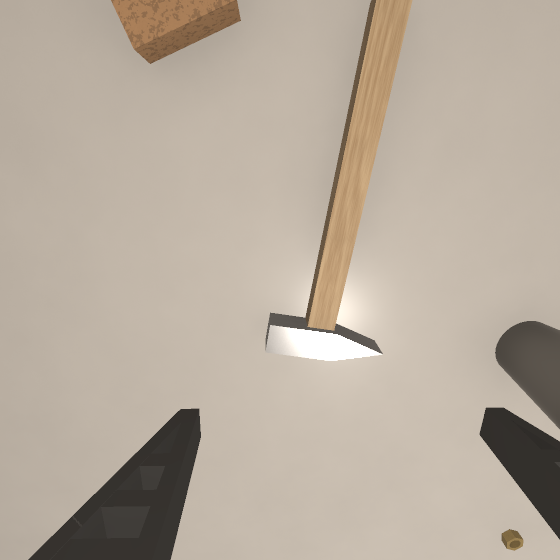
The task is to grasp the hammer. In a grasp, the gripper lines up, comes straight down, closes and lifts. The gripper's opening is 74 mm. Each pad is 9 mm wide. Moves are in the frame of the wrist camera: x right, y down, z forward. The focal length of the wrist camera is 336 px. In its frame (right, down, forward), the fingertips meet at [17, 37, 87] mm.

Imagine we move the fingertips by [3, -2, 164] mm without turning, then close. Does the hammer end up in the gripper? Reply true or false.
true

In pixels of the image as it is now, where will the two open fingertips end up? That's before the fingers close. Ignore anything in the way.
[257, 326] and [355, 326]

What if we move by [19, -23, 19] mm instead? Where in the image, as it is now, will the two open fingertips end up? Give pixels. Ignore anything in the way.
[275, 324] and [506, 325]

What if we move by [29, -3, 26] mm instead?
[306, 380] and [523, 379]
